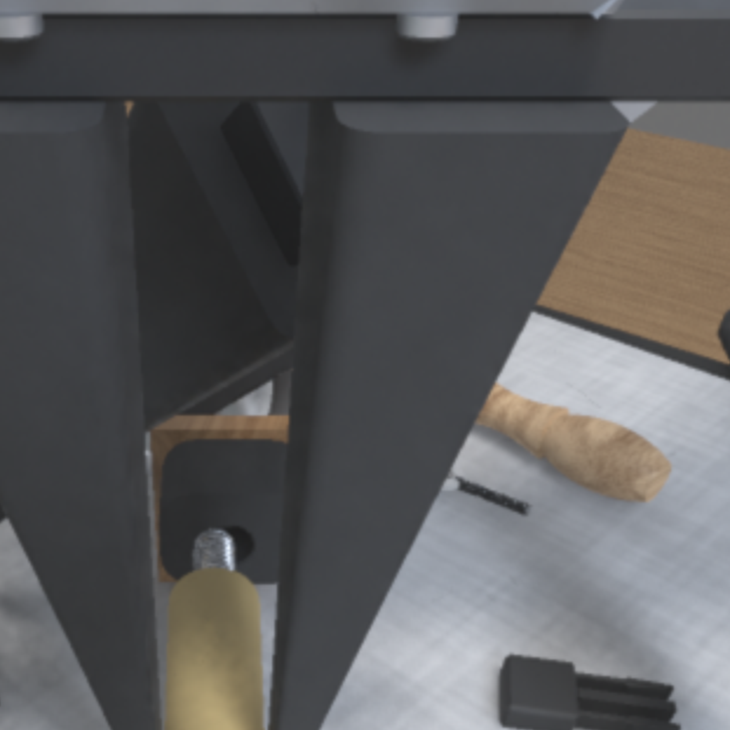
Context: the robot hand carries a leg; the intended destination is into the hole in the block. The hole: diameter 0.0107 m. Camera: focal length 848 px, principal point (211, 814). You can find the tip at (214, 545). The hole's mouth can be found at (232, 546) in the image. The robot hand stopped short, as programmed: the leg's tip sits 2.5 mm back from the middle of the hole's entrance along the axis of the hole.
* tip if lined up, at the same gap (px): (232, 552)
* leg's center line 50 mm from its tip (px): (214, 687)
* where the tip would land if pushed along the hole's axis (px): (214, 539)
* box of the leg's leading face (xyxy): [194, 528, 233, 561]

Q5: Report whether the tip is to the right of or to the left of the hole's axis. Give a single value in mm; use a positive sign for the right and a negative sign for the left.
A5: -4.5

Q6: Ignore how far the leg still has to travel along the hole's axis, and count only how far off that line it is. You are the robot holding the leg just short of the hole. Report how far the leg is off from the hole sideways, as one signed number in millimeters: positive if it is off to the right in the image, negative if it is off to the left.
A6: -4.5 mm

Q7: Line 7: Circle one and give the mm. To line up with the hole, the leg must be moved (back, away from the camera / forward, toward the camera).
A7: Back, away from the camera, 2.1 mm

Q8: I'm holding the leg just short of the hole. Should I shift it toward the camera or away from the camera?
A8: I should shift it away from the camera.
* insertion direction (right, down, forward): [0.00, -0.79, 0.61]
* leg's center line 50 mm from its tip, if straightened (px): (214, 687)
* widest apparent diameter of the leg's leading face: 39 px
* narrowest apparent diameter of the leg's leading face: 33 px
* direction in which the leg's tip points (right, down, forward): [0.00, -0.79, 0.61]
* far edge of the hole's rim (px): (232, 564)
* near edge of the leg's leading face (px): (213, 528)
